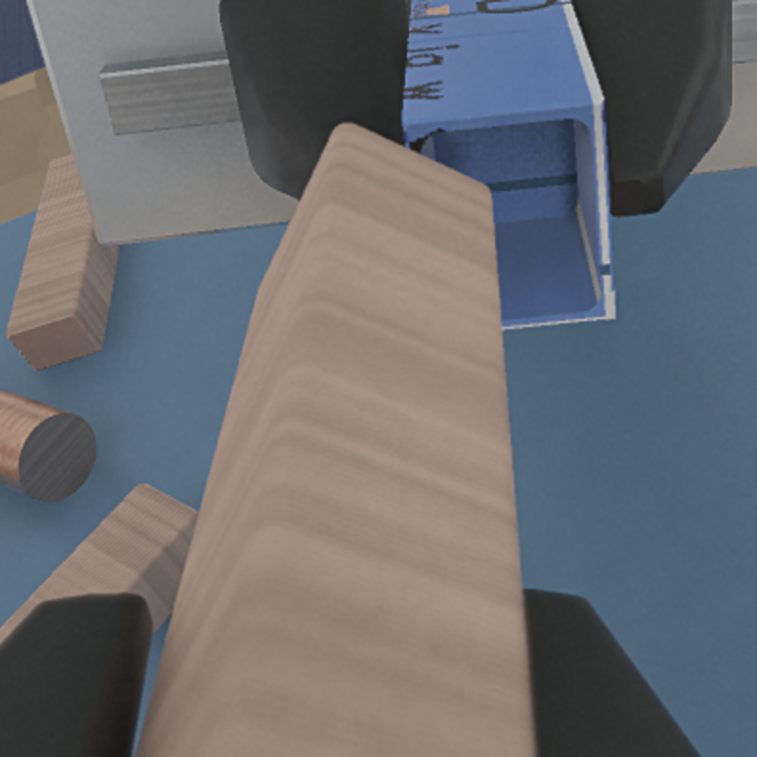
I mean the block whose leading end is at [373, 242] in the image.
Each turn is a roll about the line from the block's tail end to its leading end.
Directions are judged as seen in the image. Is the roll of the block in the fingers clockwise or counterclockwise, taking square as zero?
clockwise

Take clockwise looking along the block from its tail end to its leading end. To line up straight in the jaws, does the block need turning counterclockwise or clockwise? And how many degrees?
26° counterclockwise

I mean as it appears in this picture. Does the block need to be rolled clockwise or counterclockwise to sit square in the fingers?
counterclockwise
